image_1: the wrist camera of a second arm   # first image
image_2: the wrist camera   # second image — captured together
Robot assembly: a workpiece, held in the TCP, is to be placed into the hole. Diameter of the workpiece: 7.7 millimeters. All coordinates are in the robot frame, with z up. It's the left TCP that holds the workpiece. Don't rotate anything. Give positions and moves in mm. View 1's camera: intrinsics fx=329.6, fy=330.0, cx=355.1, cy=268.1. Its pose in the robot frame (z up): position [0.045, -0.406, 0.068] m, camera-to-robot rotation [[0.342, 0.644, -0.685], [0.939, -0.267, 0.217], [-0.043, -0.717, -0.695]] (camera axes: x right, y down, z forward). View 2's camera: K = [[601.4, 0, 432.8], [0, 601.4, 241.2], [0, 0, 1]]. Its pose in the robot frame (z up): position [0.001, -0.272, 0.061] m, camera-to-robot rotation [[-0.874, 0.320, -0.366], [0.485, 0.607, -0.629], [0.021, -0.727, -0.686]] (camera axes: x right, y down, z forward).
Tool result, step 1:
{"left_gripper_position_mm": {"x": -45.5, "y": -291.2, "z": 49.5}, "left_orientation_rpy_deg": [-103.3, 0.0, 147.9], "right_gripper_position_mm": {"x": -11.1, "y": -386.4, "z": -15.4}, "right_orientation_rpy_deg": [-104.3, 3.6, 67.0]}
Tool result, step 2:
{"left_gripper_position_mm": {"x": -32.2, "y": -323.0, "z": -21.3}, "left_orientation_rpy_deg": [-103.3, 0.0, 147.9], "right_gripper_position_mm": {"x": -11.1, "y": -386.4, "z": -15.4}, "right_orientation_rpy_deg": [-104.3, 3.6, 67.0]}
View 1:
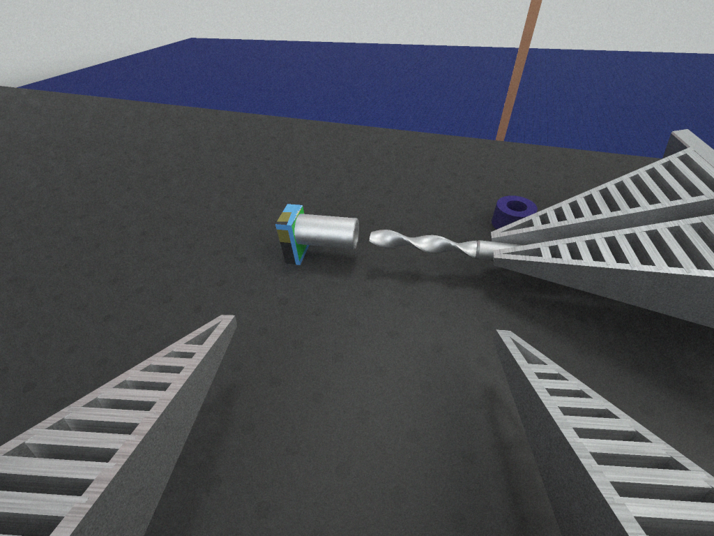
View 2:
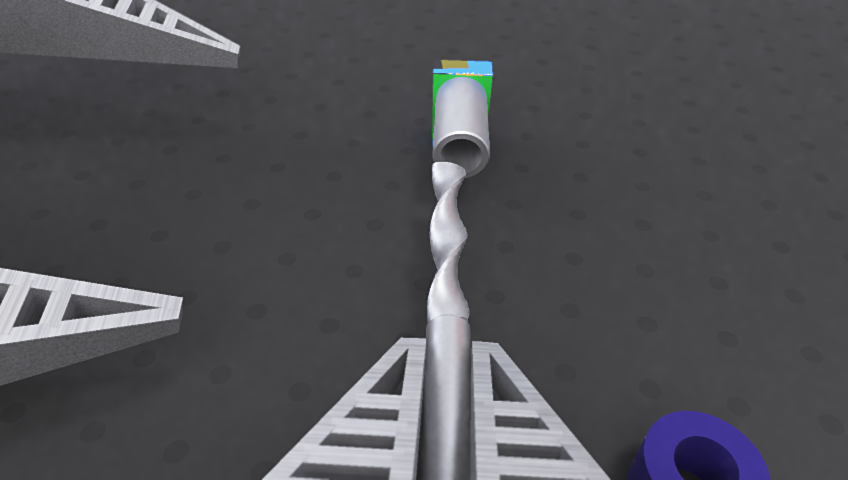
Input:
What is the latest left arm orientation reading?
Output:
[-103.3, 0.0, 147.9]

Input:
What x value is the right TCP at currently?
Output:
-11.1 mm
